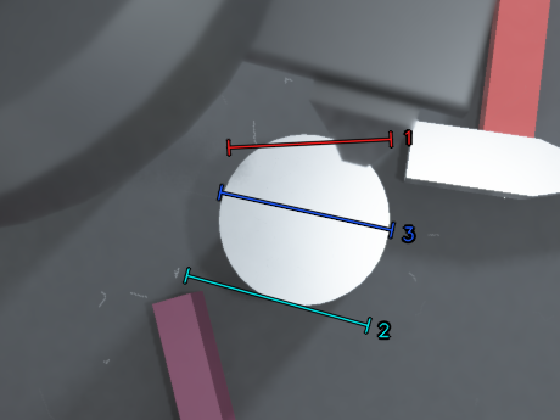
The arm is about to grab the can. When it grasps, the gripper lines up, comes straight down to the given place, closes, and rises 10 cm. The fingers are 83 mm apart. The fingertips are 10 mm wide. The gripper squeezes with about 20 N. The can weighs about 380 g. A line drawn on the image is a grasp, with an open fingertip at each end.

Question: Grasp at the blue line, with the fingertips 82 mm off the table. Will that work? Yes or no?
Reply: Yes
